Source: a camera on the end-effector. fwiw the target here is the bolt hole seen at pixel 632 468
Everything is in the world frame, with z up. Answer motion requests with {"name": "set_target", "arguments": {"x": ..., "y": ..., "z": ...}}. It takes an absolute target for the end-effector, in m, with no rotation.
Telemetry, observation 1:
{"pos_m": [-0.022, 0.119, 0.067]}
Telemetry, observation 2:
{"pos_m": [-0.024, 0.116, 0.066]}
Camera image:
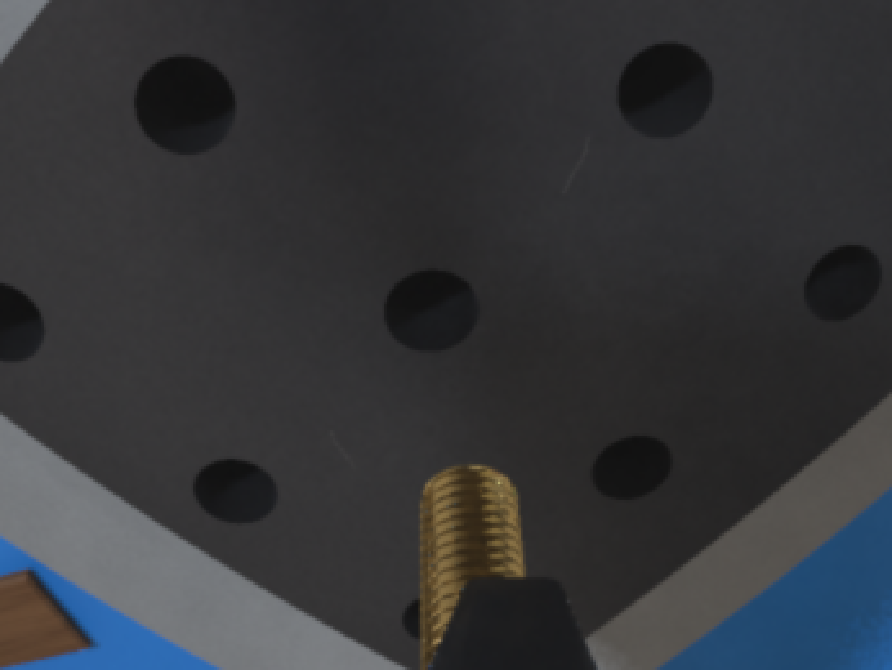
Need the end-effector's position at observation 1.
[-0.022, 0.119, 0.067]
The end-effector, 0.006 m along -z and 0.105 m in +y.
{"name": "set_target", "arguments": {"x": -0.024, "y": 0.221, "z": 0.060}}
